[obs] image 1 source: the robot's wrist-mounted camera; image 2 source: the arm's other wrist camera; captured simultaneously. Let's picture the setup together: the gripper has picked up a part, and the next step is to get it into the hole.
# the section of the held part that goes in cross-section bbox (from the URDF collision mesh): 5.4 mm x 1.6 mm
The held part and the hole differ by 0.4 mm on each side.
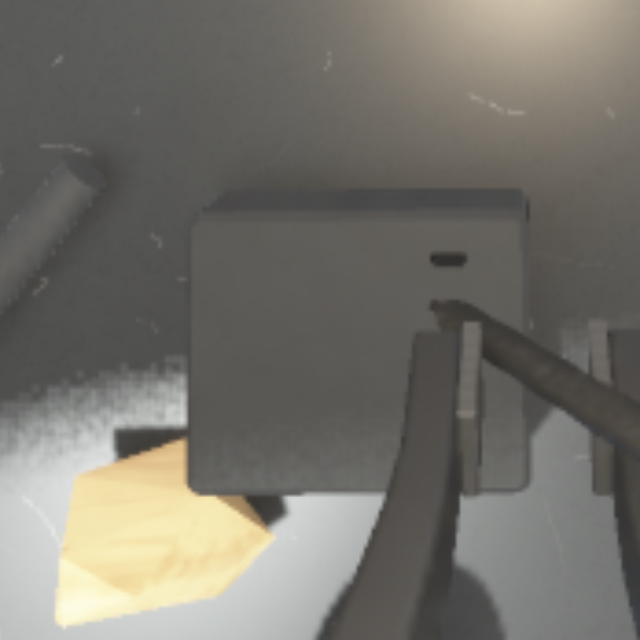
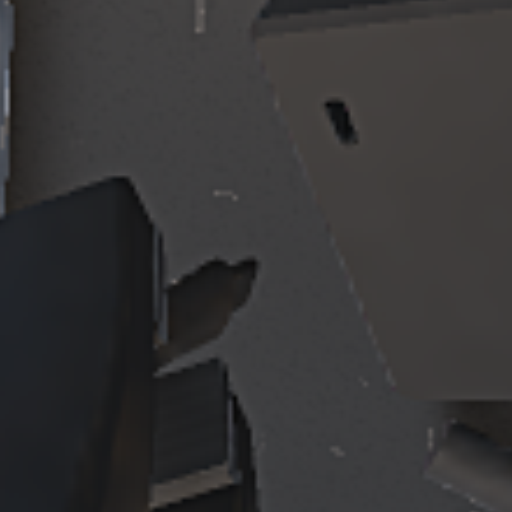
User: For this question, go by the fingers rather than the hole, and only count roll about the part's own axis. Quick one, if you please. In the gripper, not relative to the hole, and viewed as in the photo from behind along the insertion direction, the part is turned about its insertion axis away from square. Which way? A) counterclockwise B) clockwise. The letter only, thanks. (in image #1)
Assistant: B
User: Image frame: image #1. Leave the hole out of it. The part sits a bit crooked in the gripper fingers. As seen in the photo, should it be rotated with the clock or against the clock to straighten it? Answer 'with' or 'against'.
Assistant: against
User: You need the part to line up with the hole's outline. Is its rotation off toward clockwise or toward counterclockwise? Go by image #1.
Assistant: It's off toward clockwise.
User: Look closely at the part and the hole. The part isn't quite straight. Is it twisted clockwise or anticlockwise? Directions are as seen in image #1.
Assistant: clockwise
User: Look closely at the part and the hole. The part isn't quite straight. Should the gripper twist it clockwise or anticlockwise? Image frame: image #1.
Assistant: anticlockwise
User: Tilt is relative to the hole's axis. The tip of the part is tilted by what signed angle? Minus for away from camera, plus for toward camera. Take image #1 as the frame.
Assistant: -10.0°
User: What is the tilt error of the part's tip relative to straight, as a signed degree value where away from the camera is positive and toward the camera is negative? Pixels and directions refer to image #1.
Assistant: +10.0°
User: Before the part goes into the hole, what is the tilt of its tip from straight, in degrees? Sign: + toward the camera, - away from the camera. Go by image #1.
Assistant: -10.0°
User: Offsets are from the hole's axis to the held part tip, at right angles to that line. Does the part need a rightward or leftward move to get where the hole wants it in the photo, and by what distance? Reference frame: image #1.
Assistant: Leftward, 1.2 mm
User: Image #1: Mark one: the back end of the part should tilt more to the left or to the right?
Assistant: left
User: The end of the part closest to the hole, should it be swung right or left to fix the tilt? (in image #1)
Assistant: It should be swung right.
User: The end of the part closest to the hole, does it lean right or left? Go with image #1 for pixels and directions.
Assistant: It leans left.
